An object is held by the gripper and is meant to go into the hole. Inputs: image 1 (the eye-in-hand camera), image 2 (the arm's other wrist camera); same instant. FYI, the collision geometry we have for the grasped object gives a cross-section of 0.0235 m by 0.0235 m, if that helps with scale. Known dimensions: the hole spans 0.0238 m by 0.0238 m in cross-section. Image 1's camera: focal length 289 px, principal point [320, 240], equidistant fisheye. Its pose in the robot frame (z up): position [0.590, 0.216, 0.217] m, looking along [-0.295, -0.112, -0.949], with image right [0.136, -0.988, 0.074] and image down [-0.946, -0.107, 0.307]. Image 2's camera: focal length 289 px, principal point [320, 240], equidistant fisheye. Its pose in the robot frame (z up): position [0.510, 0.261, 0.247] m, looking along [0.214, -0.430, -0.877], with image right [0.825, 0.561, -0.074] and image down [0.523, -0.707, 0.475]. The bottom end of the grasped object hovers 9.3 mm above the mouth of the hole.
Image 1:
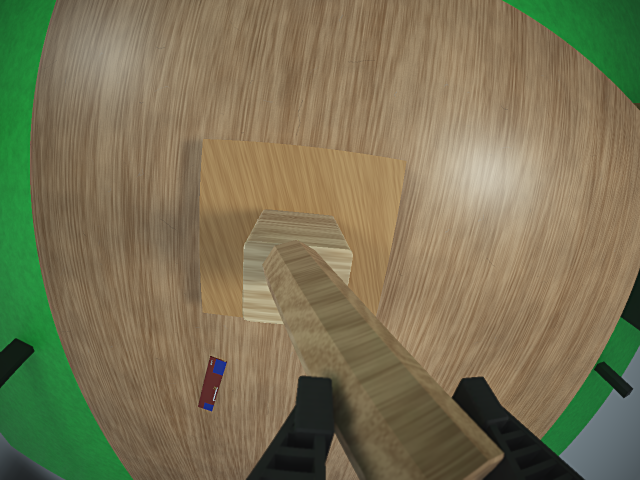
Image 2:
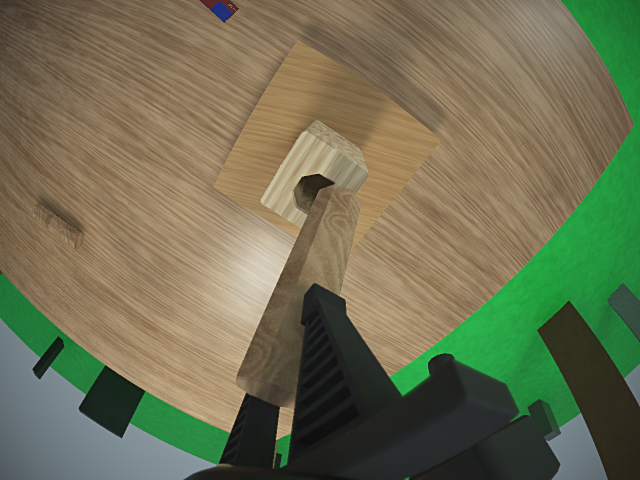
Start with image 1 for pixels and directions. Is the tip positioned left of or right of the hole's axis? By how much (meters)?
0.0052 m left

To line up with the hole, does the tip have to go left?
no

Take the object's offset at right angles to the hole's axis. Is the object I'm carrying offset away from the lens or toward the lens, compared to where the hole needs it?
It's offset toward the lens.

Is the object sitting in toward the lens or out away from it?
in

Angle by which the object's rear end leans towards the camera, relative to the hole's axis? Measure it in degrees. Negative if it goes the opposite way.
-2

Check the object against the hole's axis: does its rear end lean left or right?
right
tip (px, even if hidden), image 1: [290, 266]
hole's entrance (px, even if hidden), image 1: [301, 282]
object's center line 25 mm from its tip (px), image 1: [308, 295]
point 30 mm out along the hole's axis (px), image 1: [303, 316]
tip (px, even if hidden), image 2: [337, 203]
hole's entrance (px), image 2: [314, 195]
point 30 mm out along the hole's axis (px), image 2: [309, 216]
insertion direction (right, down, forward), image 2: [0.07, -0.47, 0.88]
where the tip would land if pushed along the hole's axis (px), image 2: [338, 197]
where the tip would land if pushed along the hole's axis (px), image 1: [290, 258]

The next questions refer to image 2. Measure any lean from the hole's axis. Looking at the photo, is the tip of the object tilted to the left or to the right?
To the right.

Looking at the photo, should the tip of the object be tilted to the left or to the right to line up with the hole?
To the left.

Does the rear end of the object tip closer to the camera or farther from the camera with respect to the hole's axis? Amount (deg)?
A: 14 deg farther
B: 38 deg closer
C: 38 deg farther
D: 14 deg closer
A
